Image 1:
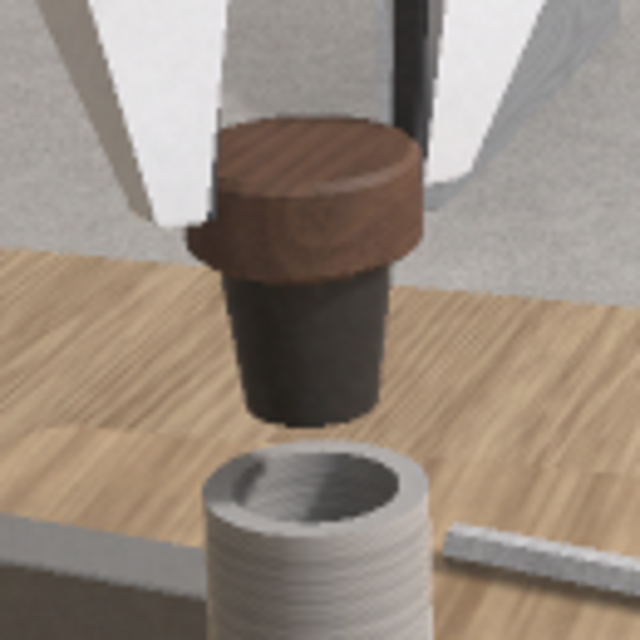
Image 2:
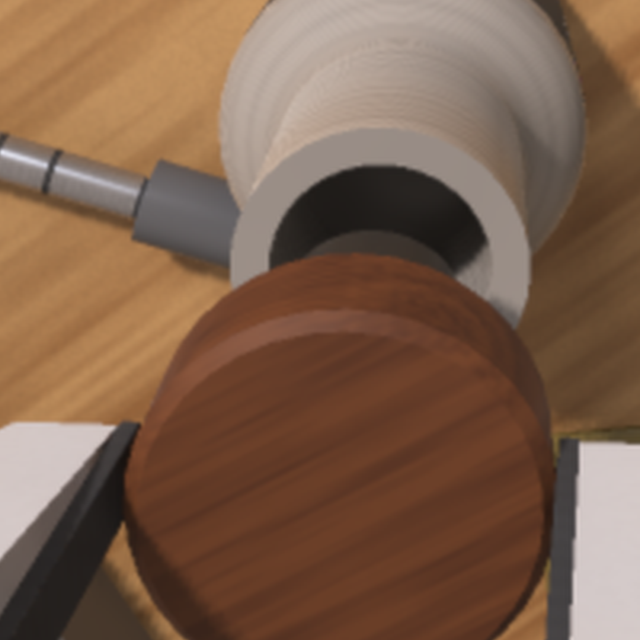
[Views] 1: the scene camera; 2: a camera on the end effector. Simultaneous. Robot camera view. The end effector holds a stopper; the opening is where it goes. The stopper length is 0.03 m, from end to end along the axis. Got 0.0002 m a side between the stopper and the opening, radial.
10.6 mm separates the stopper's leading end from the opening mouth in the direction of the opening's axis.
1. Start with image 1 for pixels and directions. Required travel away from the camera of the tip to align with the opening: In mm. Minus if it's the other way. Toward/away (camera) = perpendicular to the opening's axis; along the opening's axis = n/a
0.0

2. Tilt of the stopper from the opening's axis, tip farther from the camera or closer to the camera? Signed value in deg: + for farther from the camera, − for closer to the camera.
0

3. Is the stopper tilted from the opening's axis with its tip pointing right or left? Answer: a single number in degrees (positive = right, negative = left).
0
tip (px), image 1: (312, 401)
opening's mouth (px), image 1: (315, 486)
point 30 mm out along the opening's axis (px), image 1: (305, 241)
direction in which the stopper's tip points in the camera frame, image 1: [0.04, 0.96, 0.27]
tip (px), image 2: (372, 319)
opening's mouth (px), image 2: (381, 270)
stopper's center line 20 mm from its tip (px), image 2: (354, 437)
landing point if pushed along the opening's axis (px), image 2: (381, 270)
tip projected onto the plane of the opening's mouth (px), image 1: (315, 486)

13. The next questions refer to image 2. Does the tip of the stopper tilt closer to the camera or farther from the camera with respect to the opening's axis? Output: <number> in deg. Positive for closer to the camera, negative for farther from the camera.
0

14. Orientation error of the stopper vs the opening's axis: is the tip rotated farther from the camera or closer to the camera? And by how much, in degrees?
0°
